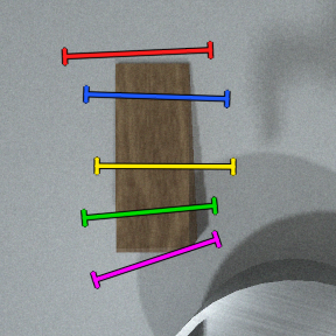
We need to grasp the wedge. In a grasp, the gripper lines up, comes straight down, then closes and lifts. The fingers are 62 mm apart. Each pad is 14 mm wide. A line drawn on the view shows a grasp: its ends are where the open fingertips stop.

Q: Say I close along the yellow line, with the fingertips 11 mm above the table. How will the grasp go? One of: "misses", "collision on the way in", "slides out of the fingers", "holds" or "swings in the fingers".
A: holds
